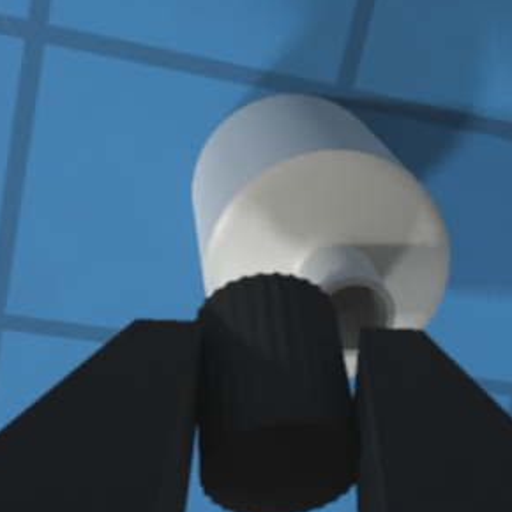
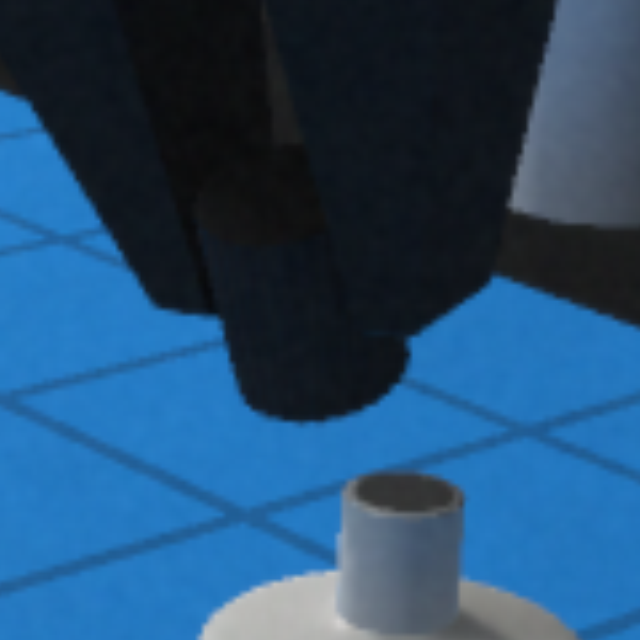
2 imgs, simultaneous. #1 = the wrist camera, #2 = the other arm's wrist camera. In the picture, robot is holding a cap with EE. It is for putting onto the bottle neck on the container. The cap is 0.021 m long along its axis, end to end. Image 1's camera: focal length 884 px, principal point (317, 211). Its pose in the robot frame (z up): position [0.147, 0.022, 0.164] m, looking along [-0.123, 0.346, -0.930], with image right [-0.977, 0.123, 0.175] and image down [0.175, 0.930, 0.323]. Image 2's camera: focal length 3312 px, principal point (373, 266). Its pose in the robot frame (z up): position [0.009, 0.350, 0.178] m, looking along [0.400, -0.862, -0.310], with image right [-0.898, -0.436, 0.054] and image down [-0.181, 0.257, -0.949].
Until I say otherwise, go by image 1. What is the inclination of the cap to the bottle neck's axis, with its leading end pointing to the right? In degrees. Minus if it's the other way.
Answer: 9
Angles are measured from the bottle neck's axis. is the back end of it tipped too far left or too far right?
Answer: left
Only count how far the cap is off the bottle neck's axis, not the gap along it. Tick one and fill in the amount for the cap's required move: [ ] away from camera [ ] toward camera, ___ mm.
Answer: Away from camera, 8.4 mm
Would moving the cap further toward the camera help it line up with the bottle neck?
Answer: No
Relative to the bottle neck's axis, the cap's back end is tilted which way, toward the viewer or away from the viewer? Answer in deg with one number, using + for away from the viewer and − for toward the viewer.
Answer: 20
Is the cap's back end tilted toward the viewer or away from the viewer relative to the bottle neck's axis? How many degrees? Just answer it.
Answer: 20 deg away
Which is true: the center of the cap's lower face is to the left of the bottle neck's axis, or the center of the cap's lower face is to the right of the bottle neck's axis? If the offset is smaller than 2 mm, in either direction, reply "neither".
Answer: left
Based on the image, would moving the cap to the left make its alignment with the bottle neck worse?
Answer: Yes
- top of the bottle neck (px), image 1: (353, 318)
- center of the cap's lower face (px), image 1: (265, 323)
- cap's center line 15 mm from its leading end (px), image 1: (277, 424)
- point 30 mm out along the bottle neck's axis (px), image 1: (414, 443)
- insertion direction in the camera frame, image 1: [-0.17, -0.32, 0.93]
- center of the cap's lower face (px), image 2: (323, 368)
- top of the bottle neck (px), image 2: (404, 492)
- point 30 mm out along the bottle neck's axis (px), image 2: (422, 196)
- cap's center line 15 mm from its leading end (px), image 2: (295, 246)
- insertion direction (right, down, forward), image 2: [-0.05, 0.95, 0.31]
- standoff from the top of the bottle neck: 8.5 mm
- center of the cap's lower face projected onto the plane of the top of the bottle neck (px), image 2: (319, 448)
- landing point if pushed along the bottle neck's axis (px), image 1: (257, 295)
